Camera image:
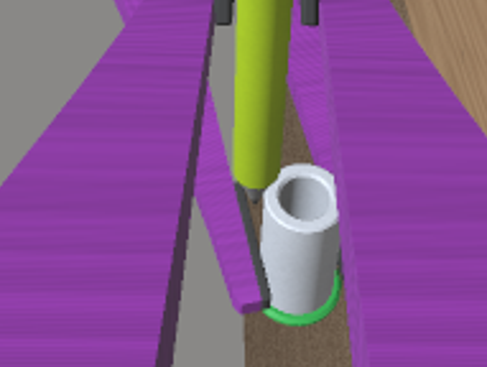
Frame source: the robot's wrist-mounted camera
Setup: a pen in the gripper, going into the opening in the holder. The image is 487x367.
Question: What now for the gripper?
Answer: Tilt the pen's back end 4° away from the camera, pivoting on its leading end. Move the pen 9 mm right and 4 mm away from the camera. Then push it straight in.

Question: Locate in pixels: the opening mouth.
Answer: (305, 195)

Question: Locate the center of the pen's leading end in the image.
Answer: (254, 202)

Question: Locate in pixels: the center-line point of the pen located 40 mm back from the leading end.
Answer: (262, 47)

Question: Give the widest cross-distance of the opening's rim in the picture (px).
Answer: 51 px

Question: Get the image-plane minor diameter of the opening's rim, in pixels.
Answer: 42 px

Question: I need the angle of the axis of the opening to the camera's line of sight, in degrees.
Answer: 37°

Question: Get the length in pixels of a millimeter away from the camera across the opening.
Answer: 4.8

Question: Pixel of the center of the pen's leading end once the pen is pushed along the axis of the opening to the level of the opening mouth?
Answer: (254, 211)

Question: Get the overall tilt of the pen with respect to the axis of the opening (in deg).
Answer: 4°
